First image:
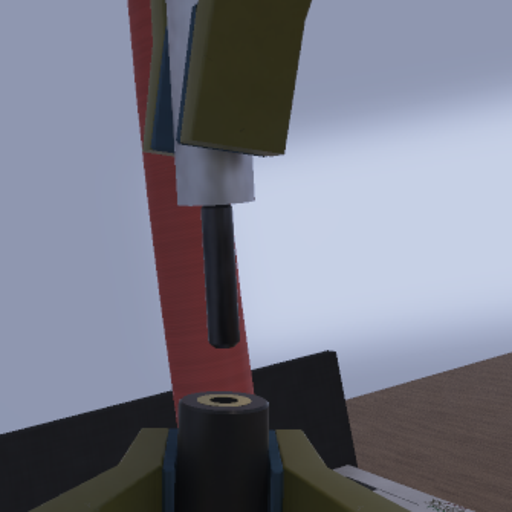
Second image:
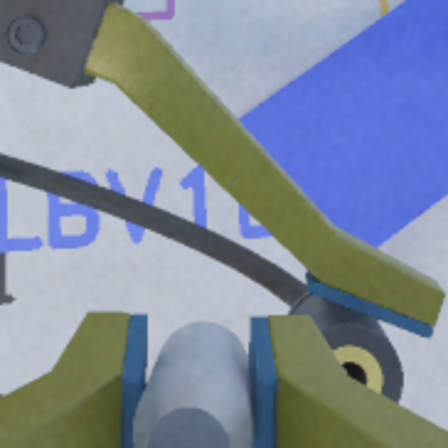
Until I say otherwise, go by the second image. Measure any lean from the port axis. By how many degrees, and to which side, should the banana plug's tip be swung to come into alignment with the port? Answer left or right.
2 degrees, left
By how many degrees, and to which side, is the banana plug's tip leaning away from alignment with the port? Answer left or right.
2 degrees, right
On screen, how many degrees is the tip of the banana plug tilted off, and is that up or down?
6°, down
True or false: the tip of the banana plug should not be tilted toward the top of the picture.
False
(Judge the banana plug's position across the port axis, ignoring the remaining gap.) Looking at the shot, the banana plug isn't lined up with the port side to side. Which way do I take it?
Right
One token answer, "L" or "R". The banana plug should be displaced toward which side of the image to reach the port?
R
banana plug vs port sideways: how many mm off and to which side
17.6 mm, left
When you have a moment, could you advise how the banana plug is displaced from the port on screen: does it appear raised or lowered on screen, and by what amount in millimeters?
Raised, 6.9 mm
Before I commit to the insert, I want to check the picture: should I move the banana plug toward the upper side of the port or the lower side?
Move it toward the lower side in the picture.
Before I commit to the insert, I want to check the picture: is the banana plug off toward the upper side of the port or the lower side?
It's off toward the upper side in the picture.
